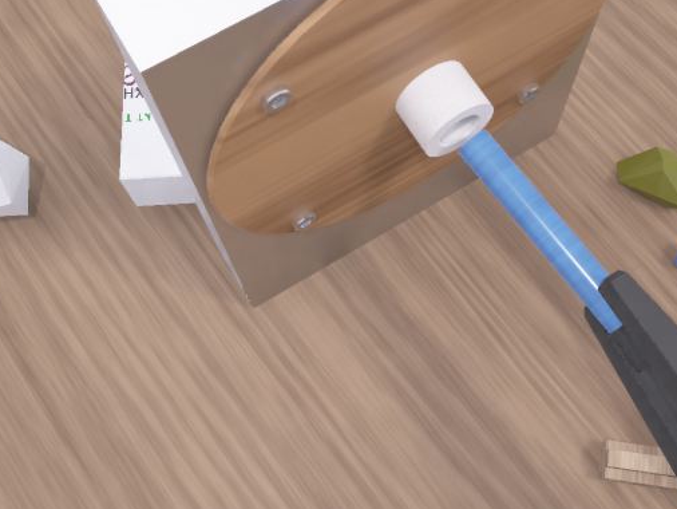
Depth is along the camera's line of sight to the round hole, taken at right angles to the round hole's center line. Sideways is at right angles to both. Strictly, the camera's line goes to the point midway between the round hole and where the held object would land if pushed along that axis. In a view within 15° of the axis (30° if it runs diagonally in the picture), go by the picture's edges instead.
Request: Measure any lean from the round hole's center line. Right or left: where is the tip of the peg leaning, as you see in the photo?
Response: left
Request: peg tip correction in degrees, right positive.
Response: 4
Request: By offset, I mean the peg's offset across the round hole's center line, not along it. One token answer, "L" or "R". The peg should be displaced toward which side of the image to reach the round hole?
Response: L
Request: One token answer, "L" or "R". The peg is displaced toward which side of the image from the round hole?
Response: R
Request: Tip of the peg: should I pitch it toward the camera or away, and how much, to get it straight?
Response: Away, 8°
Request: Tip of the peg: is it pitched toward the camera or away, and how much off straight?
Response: Toward, 8°
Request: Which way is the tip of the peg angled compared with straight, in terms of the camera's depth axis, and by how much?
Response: Toward the camera, 8°
